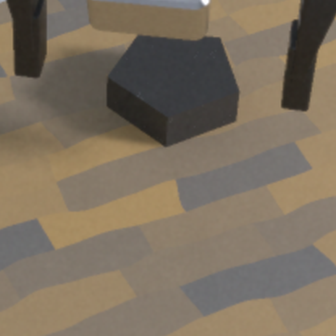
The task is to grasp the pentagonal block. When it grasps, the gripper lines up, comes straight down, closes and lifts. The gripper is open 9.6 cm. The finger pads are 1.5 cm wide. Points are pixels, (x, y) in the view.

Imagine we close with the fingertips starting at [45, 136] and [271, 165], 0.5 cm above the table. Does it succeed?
No.
